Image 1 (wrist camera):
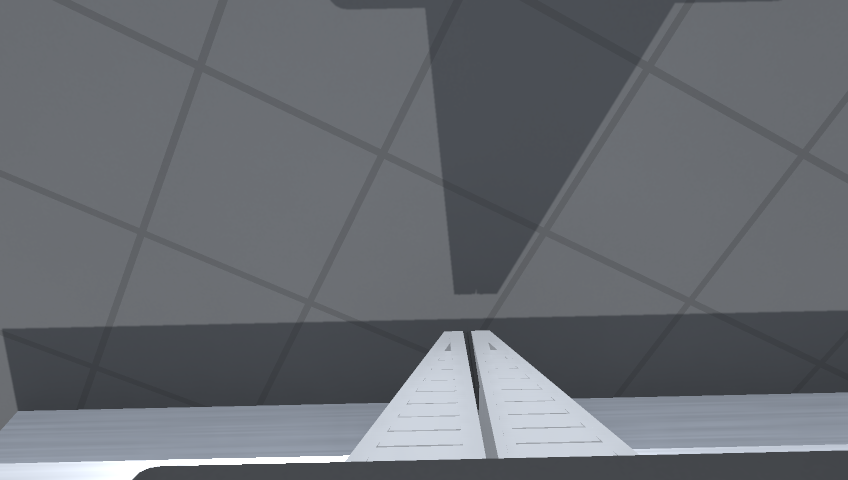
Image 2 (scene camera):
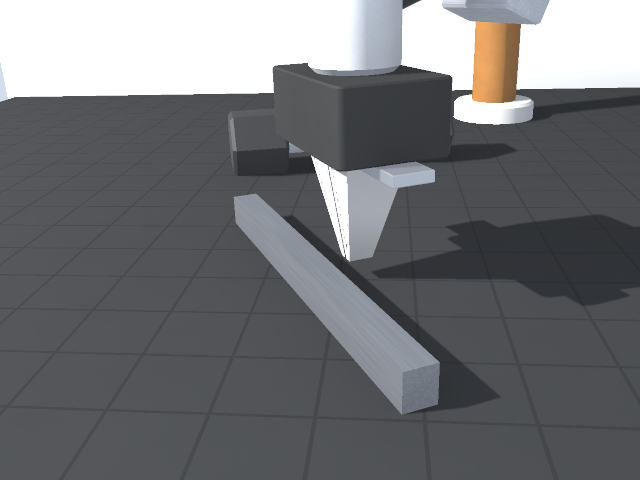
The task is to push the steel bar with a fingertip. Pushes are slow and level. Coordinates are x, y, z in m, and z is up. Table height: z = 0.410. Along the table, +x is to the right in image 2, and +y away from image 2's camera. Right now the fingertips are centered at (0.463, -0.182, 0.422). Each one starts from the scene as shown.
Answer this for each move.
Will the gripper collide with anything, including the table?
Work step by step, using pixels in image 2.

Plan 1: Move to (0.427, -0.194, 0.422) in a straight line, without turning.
Path of the gripper's tip: (357, 255) to (291, 266)
Height above the table: 0.012 m to 0.012 m
After 0.015 m, a finger hits the steel bar at (317, 249).
Answer: Yes.

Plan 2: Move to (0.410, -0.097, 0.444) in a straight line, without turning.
Path of the gripper's tip: (357, 255) to (271, 178)
Height above the table: 0.012 m to 0.034 m
Nothing is in the way.
Answer: No.

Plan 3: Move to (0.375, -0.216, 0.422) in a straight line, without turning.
Path of the gripper's tip: (357, 255) to (190, 286)
Height above the table: 0.012 m to 0.012 m
After 0.015 m, a finger hits the steel bar at (317, 250).
Answer: Yes.

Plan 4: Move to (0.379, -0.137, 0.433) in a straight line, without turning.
Path of the gripper's tip: (357, 255) to (217, 215)
Height above the table: 0.012 m to 0.023 m
After 0.024 m, a finger hits the steel bar at (306, 239).
Answer: Yes.
